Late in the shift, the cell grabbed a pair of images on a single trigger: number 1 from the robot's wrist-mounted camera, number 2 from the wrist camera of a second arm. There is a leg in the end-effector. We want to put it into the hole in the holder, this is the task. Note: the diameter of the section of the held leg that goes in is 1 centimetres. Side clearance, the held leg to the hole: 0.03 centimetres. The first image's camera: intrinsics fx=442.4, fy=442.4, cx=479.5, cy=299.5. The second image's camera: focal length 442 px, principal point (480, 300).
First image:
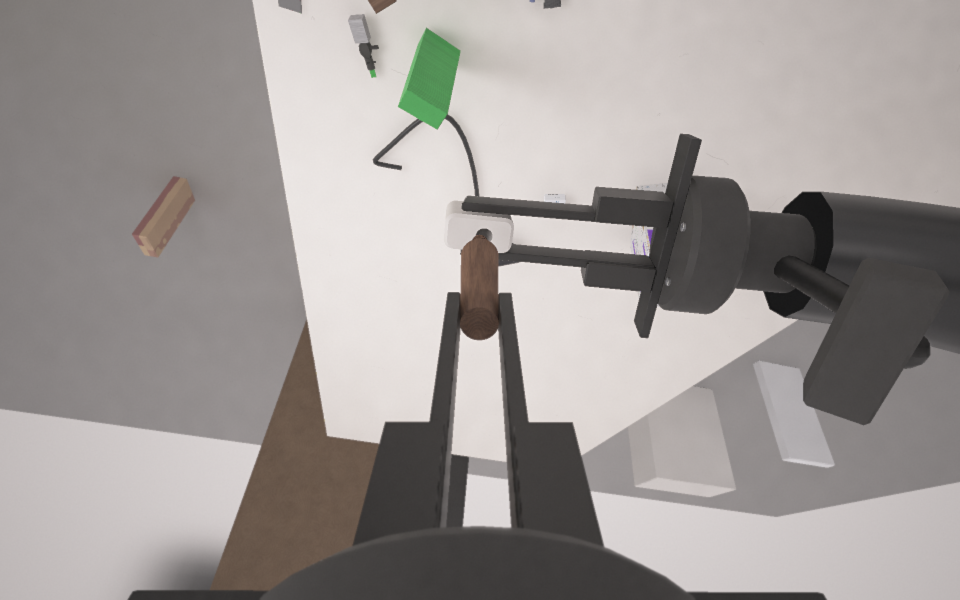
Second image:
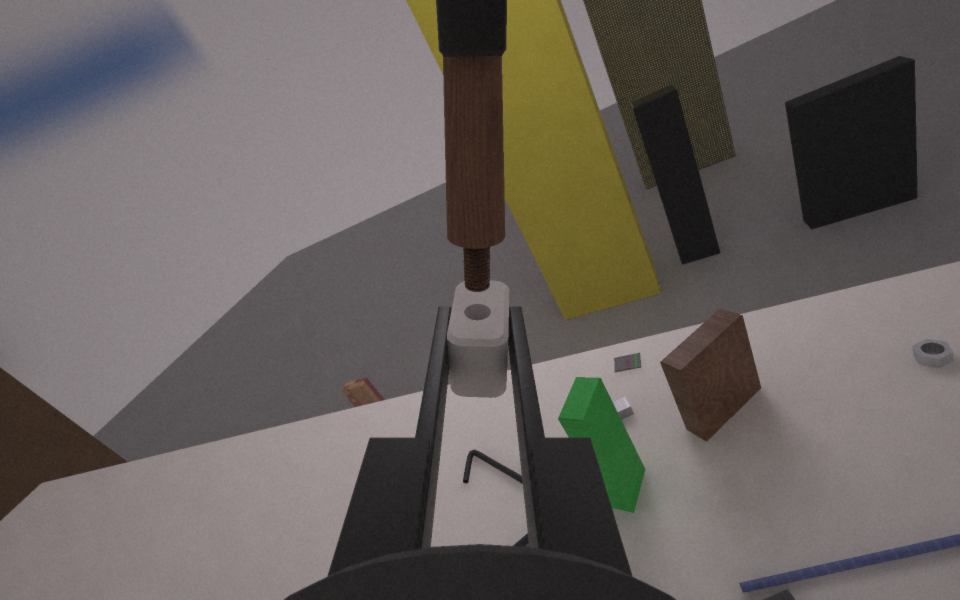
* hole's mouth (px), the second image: (477, 311)
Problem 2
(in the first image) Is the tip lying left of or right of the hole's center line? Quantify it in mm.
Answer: left, 3.0 mm
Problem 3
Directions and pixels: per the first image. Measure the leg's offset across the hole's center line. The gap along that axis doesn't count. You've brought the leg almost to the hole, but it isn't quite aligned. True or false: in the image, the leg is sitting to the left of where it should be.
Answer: True
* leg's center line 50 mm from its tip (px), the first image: (479, 279)
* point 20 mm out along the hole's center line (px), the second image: (476, 268)
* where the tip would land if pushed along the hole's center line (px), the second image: (477, 307)
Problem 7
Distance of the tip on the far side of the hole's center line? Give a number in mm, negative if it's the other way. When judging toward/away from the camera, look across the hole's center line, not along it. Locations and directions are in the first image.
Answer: -0.6
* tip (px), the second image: (477, 285)
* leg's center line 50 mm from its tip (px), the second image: (474, 153)
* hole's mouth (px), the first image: (484, 236)
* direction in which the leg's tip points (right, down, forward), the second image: [0.01, 0.83, 0.55]
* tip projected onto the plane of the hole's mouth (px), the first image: (479, 236)
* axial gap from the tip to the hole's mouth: 10.3 mm
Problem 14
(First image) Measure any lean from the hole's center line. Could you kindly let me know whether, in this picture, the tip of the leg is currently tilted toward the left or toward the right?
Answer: The tip is tilted toward the right.
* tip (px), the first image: (479, 242)
